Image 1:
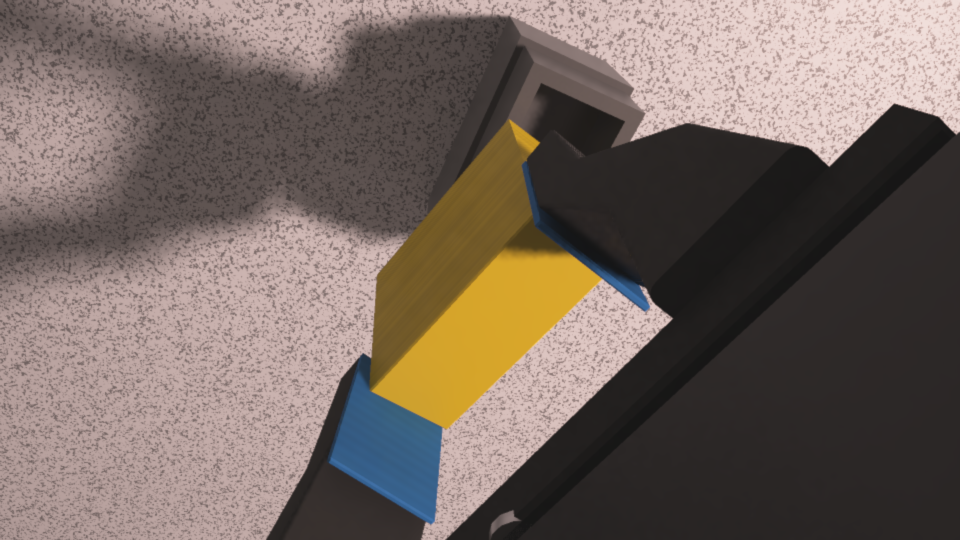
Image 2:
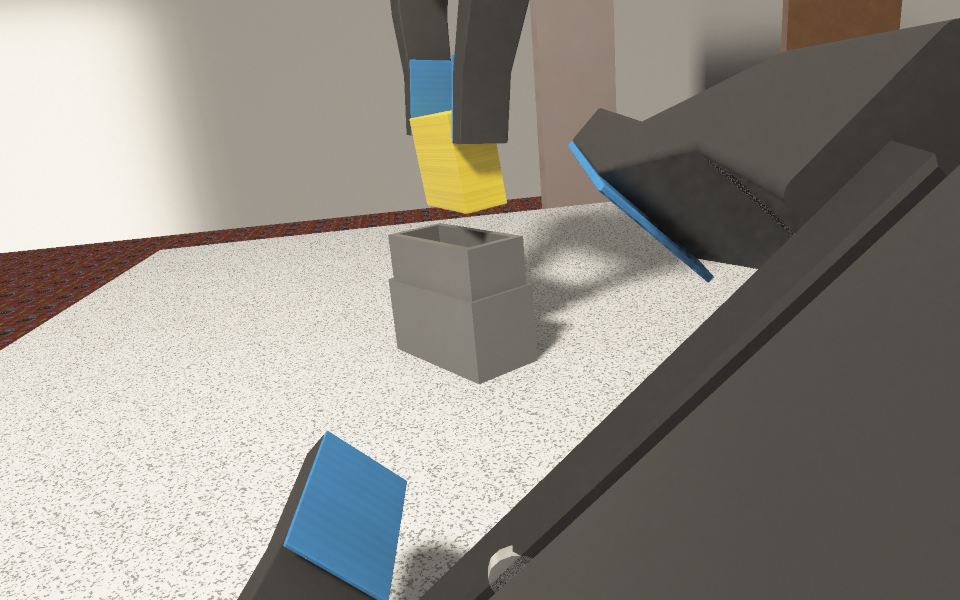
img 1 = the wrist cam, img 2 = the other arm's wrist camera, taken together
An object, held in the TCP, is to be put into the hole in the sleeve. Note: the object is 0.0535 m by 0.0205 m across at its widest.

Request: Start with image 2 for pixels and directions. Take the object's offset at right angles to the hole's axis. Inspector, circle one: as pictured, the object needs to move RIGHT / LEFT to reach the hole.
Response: Left
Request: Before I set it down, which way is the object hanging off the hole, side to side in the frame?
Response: Right
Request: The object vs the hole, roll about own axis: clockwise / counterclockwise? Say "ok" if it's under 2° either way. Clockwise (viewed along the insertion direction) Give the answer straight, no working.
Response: clockwise
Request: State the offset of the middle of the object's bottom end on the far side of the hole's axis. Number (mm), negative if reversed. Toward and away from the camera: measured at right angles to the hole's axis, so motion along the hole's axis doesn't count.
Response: 15
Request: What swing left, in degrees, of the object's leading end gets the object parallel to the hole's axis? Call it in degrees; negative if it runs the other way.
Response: 6
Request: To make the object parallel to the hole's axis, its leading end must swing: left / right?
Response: left
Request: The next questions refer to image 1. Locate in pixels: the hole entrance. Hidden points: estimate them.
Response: x=533, y=199
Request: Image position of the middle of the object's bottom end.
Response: x=470, y=222
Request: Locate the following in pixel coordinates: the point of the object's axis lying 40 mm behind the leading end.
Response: x=486, y=317
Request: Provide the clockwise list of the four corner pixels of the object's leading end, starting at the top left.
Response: x=508, y=118, x=571, y=166, x=439, y=310, x=376, y=274
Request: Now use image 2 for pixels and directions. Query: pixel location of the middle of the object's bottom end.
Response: x=464, y=204
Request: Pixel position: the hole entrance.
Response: x=452, y=235
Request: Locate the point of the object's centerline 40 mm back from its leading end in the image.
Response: x=448, y=121
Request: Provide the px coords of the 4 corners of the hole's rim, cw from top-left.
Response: x=398, y=233, x=438, y=225, x=511, y=236, x=468, y=247
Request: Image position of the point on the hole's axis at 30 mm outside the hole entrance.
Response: x=445, y=171
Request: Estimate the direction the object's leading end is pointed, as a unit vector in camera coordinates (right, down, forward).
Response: [0.18, 0.94, 0.30]
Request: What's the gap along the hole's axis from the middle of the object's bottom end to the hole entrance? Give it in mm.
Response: 11 mm
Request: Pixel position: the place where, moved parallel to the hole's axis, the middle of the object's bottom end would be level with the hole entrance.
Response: x=467, y=227
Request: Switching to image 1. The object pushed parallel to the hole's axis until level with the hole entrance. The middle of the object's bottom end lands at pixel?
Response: x=469, y=205
